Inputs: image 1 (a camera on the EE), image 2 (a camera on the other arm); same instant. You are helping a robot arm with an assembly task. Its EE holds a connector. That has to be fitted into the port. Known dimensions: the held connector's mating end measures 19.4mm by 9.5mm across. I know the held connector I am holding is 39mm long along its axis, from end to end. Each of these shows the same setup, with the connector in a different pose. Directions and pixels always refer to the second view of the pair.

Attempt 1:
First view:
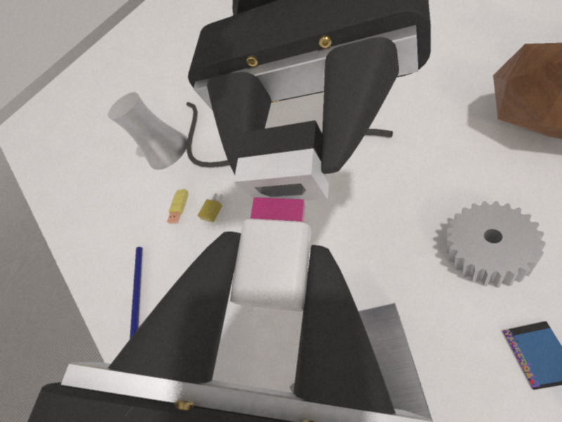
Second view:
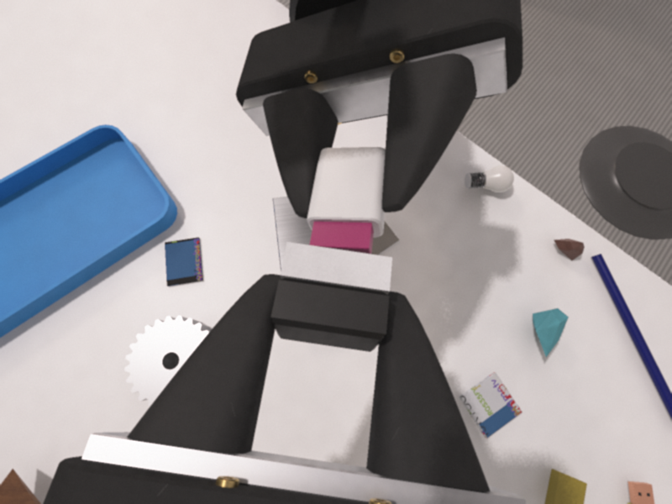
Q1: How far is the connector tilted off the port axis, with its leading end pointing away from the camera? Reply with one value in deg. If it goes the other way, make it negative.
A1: 0
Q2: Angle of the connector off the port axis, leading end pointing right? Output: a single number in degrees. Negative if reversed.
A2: 0
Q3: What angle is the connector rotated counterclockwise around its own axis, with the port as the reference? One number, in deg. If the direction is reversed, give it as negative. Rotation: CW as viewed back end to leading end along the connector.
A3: -14
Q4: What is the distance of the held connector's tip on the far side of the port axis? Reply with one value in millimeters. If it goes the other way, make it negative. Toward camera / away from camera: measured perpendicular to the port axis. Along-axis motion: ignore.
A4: 2
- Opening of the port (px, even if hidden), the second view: (337, 263)
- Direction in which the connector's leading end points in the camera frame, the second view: [-0.13, 0.89, -0.43]

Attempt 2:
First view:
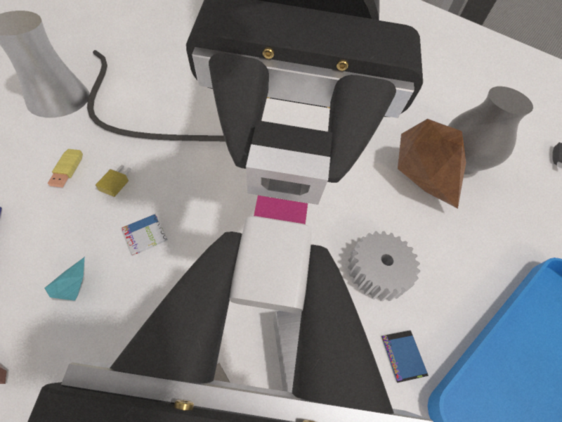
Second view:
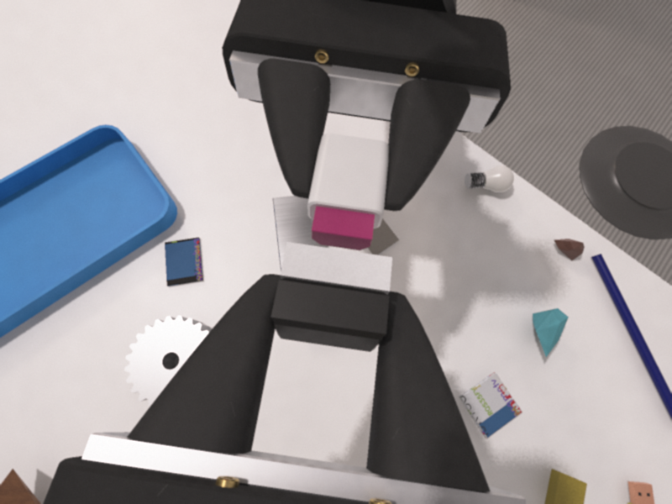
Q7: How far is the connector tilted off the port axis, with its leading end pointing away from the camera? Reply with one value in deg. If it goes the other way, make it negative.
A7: 0
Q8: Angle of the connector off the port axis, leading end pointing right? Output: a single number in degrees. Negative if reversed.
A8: 0
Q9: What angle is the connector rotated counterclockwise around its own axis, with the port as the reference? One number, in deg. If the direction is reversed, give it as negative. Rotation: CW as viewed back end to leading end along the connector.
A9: 0
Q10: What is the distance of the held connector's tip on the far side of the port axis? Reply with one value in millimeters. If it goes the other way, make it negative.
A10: 0
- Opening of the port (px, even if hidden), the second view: (337, 263)
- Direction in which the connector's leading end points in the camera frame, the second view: [-0.13, 0.89, -0.43]

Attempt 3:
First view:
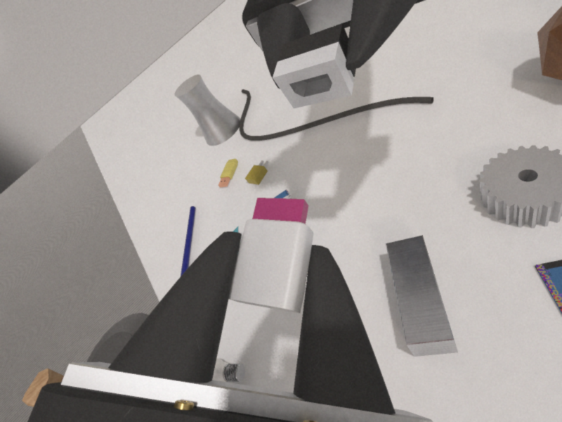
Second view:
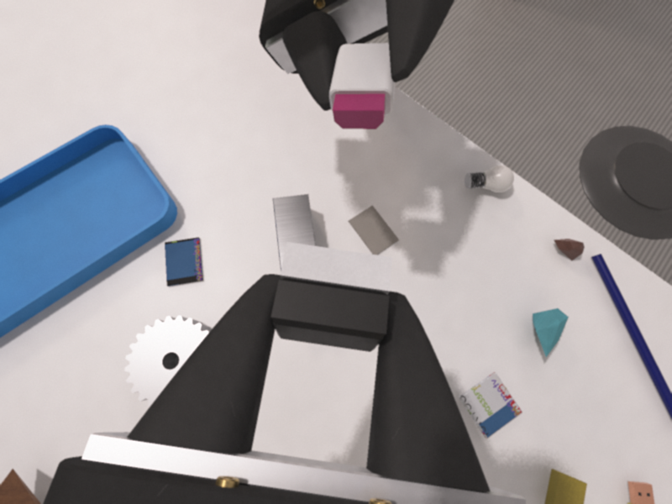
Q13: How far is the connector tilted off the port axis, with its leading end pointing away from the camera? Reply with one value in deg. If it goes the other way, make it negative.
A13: -3
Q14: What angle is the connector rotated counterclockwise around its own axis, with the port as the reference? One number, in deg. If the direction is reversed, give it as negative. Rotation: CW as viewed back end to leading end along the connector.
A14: -10
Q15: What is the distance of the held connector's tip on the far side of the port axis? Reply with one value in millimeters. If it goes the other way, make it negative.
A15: 0
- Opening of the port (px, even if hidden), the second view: (337, 263)
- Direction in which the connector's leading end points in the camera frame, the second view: [-0.13, 0.86, -0.49]

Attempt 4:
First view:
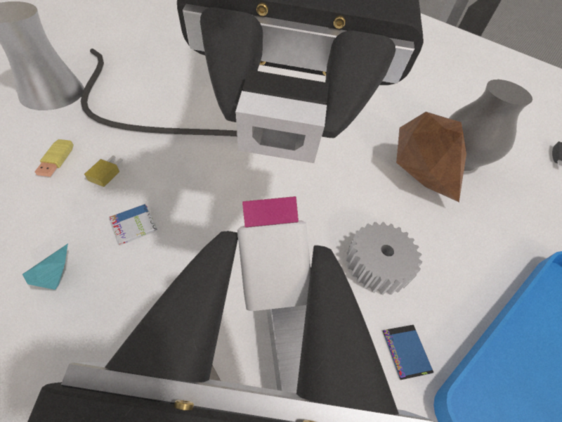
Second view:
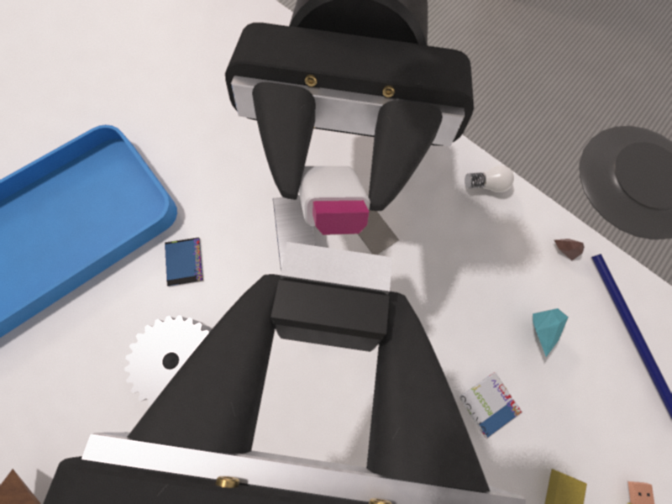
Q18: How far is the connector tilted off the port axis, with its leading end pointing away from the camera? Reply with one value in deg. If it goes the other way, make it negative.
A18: -31
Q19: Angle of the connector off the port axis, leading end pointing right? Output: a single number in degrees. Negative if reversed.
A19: 15
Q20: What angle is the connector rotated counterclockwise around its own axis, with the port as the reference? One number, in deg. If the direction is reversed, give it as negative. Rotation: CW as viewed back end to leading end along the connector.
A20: 1
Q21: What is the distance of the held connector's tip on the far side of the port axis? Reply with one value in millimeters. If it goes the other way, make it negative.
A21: 10
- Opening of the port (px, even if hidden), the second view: (337, 263)
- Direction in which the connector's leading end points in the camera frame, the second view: [0.18, 0.56, -0.81]
